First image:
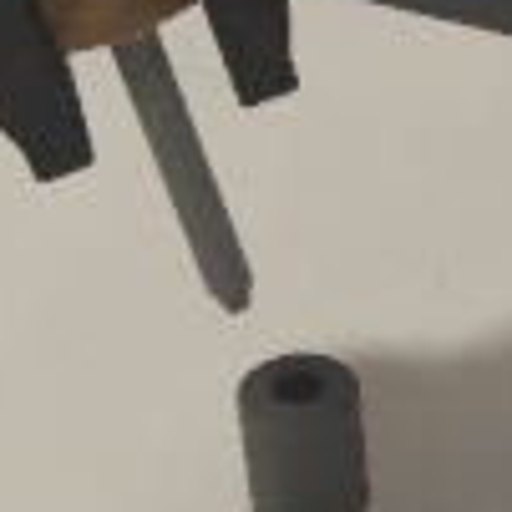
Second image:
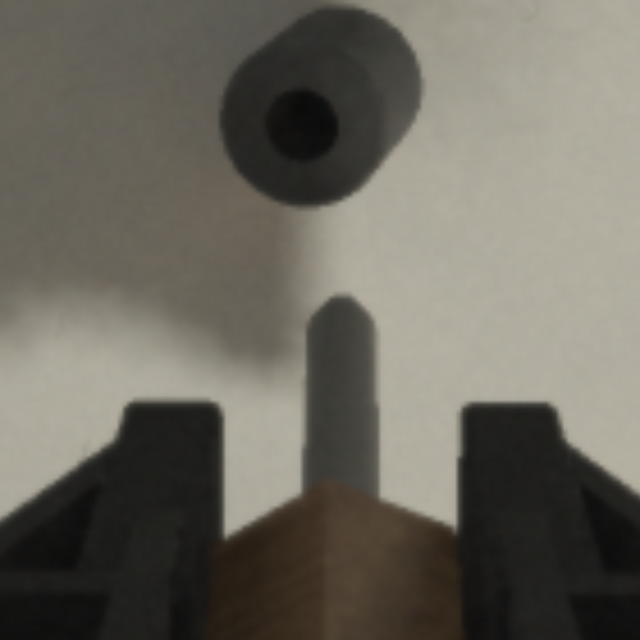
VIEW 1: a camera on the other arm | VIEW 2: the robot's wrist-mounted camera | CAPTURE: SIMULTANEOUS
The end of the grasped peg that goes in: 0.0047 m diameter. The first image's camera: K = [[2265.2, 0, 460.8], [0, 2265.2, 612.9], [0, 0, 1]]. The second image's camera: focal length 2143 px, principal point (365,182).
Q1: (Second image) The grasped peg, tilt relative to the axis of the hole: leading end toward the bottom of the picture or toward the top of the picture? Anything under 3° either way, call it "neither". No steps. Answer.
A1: Up
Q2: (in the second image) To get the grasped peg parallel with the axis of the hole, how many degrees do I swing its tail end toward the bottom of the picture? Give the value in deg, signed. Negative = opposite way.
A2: -13.2
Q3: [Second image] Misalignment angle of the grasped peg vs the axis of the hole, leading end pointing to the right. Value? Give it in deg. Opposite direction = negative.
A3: -11.5
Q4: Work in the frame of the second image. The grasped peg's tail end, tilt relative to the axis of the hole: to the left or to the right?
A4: Right
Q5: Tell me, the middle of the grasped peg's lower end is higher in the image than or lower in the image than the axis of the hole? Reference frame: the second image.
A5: Lower
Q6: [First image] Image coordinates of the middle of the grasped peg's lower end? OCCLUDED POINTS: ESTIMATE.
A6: (239,307)
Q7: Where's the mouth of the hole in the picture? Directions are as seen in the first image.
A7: (297,387)
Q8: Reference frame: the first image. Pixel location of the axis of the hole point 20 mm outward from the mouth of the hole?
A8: (276,207)
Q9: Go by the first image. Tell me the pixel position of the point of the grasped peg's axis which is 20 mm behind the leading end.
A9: (165,120)
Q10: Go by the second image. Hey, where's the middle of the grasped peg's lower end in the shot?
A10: (341,310)
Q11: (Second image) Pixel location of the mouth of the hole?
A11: (301,125)
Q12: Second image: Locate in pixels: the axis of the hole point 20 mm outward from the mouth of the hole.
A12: (225,200)
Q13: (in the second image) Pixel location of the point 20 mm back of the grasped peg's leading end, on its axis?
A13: (340,481)
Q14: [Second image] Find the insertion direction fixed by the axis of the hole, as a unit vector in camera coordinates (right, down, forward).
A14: [0.20, -0.25, 0.95]
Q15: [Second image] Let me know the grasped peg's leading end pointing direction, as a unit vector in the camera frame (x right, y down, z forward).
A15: [-0.01, -0.47, 0.88]
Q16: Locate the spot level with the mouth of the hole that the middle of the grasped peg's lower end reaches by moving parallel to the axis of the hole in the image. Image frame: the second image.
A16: (346,304)
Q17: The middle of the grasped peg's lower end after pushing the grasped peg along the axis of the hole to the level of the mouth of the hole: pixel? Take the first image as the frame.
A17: (241,319)
